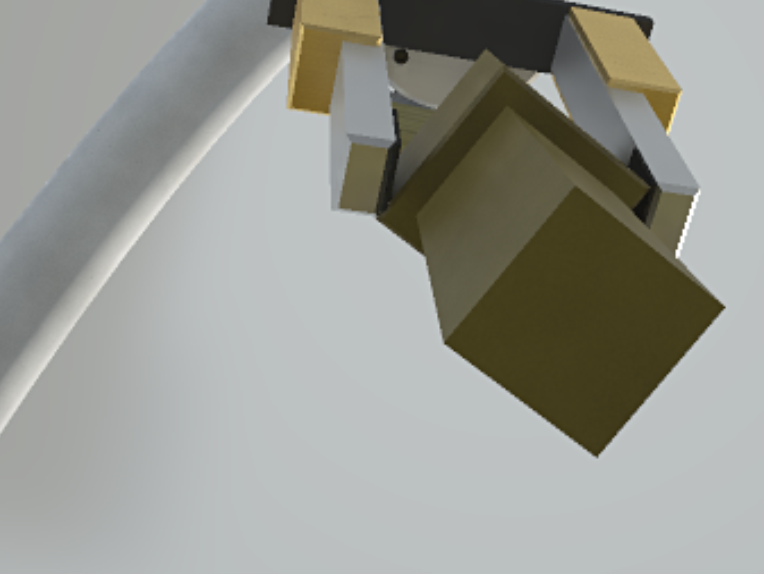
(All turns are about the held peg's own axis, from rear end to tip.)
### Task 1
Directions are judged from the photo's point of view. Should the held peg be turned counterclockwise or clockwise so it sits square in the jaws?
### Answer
Counterclockwise

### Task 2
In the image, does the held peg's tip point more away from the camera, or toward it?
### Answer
Toward

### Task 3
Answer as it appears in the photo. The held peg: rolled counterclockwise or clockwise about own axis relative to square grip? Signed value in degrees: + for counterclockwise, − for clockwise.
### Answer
-29.0

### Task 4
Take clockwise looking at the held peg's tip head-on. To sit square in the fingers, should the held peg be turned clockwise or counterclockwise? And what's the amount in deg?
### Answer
29.0° counterclockwise

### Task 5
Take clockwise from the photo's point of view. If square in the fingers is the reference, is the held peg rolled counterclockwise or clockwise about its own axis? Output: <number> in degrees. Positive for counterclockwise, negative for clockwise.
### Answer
-29.0
